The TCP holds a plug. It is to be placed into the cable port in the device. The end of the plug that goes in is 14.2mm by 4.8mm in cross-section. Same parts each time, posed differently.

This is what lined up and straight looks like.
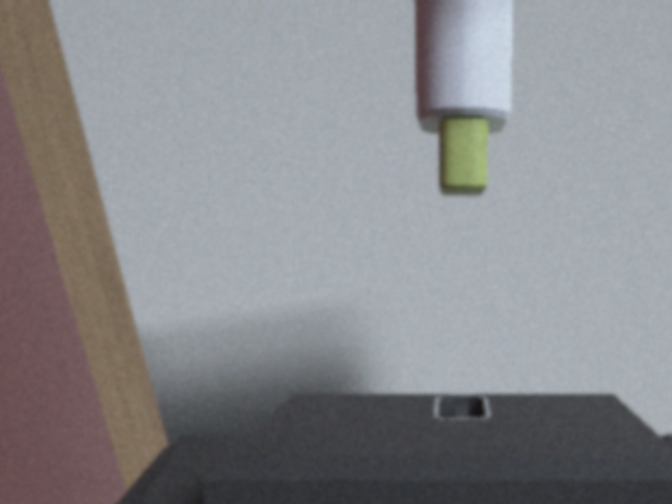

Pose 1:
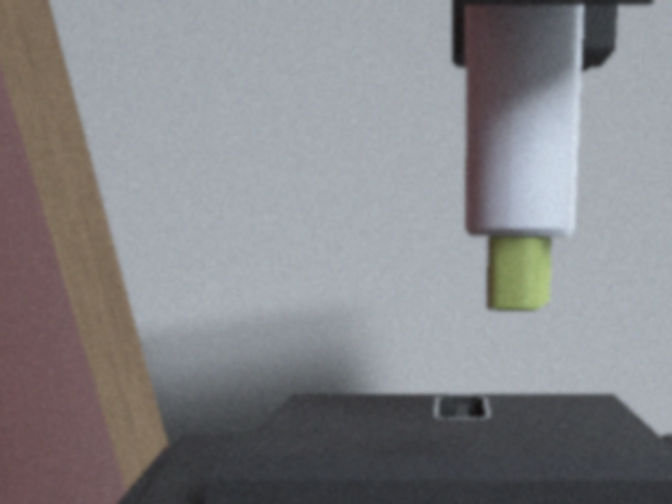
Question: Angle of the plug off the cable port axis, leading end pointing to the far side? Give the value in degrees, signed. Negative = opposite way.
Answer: 0
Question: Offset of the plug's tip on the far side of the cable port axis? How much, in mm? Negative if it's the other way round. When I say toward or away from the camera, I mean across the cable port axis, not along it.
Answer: -11.4
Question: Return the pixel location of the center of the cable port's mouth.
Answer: (461, 406)

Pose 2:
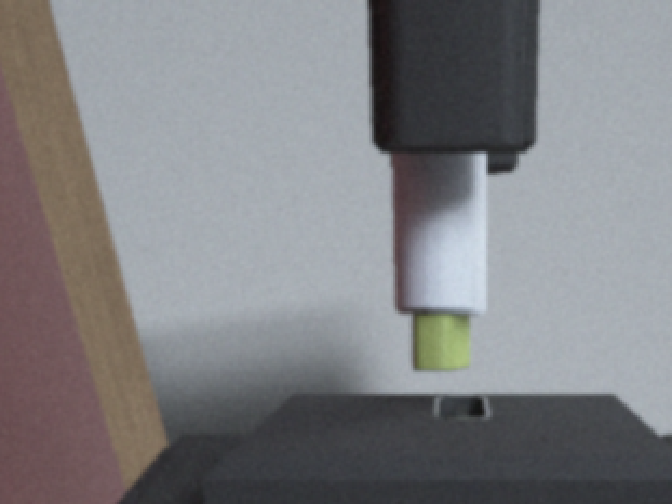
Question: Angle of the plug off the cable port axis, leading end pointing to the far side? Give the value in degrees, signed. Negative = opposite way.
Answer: -5
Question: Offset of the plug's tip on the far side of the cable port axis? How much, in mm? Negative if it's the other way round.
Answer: 7.5
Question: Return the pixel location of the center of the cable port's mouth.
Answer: (461, 406)

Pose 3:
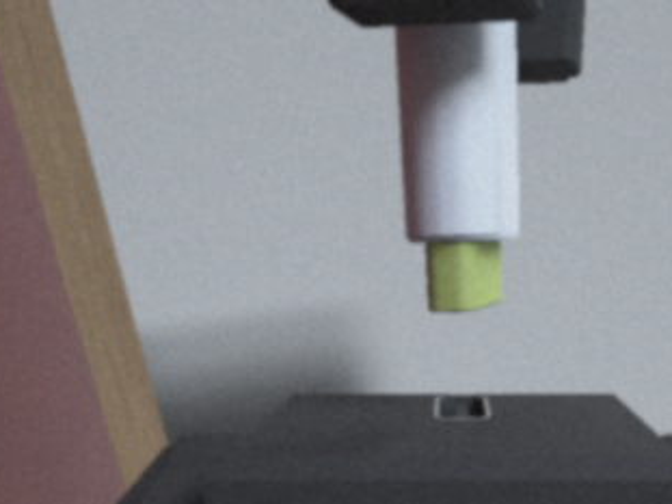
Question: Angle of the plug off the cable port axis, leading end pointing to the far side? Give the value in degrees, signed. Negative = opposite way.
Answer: 0
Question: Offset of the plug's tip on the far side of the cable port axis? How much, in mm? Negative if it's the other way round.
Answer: -6.6
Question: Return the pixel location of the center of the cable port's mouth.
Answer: (461, 406)

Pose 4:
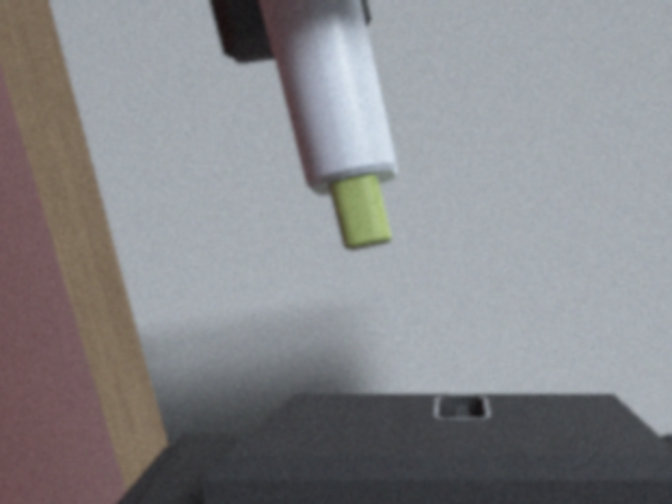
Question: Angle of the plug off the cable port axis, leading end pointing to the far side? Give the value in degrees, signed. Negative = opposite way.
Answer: -1
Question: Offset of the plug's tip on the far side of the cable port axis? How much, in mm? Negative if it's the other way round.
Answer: 0.8
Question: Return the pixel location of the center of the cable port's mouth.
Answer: (461, 406)

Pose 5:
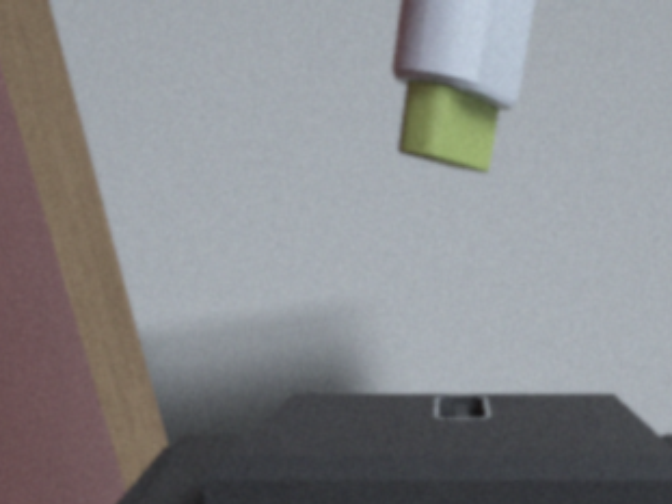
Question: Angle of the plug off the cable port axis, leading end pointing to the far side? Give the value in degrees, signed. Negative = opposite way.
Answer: 3
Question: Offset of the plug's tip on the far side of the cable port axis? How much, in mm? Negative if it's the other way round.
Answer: -2.5
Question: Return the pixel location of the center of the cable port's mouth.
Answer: (461, 406)

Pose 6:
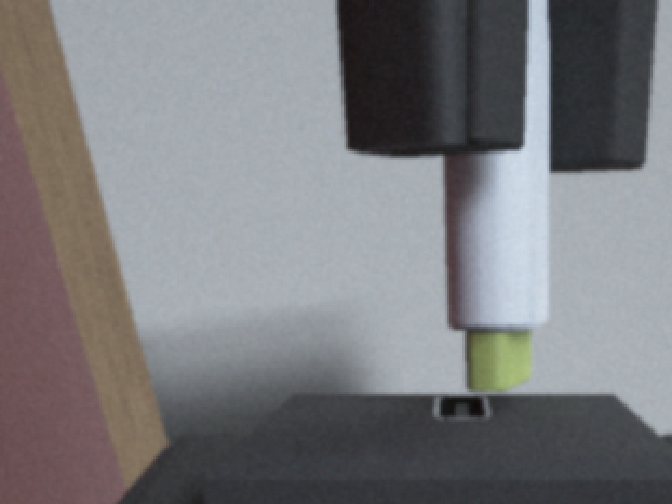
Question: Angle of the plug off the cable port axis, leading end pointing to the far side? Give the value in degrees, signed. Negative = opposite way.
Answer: -2
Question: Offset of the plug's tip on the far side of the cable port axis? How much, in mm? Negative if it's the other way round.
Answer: 1.4
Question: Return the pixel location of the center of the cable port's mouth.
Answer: (461, 406)

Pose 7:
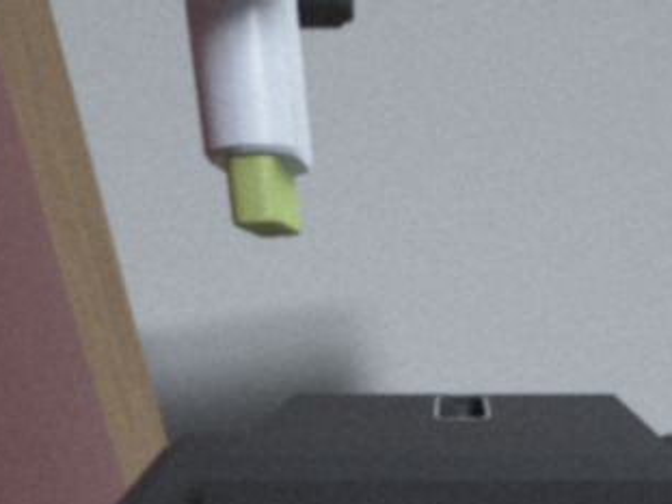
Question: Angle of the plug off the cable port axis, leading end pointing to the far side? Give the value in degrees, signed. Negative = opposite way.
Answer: -5
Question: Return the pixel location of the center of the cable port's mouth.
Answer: (461, 406)
